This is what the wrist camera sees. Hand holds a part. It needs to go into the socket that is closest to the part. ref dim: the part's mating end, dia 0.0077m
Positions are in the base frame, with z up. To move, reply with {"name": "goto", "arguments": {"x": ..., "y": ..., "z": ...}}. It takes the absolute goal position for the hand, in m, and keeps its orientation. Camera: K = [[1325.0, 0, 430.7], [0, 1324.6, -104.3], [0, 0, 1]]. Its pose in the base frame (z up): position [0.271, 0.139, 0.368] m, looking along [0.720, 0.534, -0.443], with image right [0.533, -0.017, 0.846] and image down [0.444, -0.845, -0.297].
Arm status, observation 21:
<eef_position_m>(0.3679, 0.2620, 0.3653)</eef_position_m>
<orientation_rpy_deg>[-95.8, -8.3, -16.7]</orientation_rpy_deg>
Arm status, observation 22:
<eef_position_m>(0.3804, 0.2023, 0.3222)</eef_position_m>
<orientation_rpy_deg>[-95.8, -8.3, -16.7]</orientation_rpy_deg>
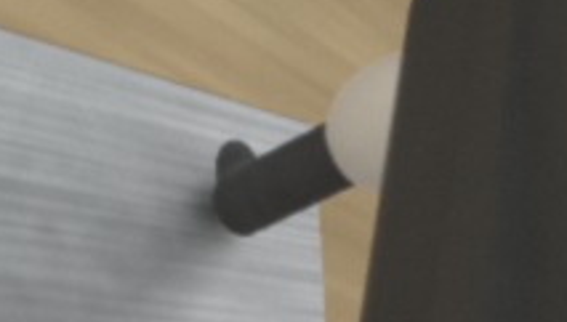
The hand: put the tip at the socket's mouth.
{"name": "goto", "arguments": {"x": 0.3816, "y": 0.2064, "z": 0.3215}}
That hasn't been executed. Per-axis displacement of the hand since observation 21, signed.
(0.0125, -0.0597, -0.0431)
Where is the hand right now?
(0.3804, 0.2023, 0.3222)
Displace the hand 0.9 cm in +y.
{"name": "goto", "arguments": {"x": 0.3804, "y": 0.2113, "z": 0.3222}}
